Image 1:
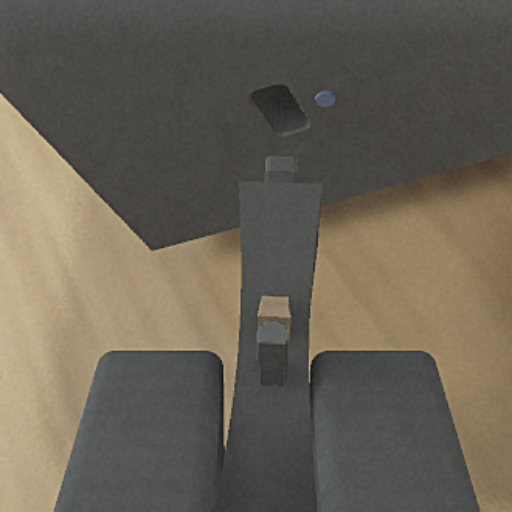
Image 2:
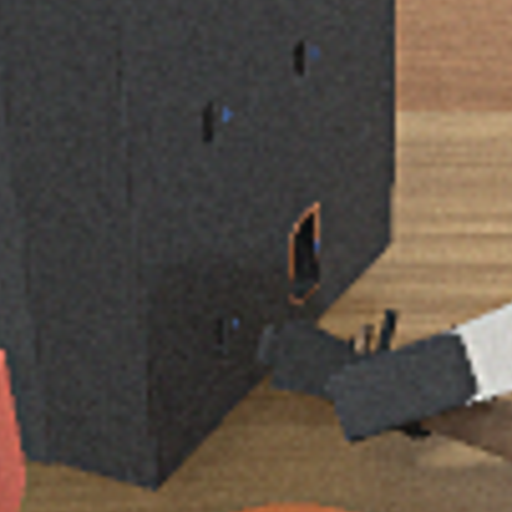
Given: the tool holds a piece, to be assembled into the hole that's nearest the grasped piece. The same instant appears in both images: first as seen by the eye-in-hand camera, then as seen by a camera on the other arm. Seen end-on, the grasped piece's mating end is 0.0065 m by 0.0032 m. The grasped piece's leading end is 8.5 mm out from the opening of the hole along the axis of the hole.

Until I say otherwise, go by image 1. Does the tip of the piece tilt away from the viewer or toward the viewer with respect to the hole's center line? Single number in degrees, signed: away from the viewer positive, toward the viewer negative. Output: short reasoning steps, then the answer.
If it were straight, the piece would be seen about 52° from end-on
It's seen about 57° from end-on
Its back end leans 57 - 52 = 5° away from the viewer, so its tip points toward the viewer
Answer: -5
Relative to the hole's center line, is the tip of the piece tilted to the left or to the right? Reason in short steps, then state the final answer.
Tip at (281, 173)
30 mm back along its center line: (268, 493)
If it were straight, that would be at (290, 483)
The difference has a component of 23.1 px to the left
At about 12.76 px/mm, that's 23.1 / 12.76 = 1.8 mm
Its back end leans asin(1.8 / 30) = 3° that way, so its tip points to the right
Answer: right
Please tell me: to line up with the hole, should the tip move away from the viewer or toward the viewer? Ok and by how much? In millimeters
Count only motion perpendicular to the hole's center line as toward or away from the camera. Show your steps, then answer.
Image 1: tip at (281, 173), hole at (280, 111)
Image 2: tip at (263, 345), hole at (221, 336)
Let g be the gap along the axis, d the offset away from image 1's camera, and s the offset to the right in image 1
s ≈ 0.0 mm
In image 1 it looks 6.2 mm out along the axis: 0.75 g + 0.66 d = 6.2
In image 2 it looks -0.3 mm across the axis (down is positive): 0.98 d - 0.2 s = -0.3
Solving: g = 8.5 mm, d = -0.3 mm
Answer: away, 0.3 mm
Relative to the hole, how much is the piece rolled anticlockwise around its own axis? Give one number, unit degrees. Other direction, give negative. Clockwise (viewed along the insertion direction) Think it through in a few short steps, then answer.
Across its tip, its midline runs from (265, 173) to (297, 174)
Matched to the hole, that would run from (267, 176) to (296, 170)
So it's rolled about 24° clockwise
Answer: -24
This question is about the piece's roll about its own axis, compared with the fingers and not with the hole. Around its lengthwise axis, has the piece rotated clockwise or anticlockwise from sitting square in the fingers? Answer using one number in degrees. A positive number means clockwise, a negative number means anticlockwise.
0
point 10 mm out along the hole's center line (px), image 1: (282, 188)
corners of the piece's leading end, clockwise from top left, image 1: (265, 154), (298, 155), (297, 192), (265, 190)
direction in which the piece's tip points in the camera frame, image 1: [0.05, -0.76, 0.65]
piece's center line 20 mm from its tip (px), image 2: (361, 379)
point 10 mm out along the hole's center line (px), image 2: (270, 348)
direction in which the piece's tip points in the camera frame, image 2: [-0.86, -0.34, 0.37]
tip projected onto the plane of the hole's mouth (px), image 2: (221, 335)
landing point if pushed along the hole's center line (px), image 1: (279, 109)
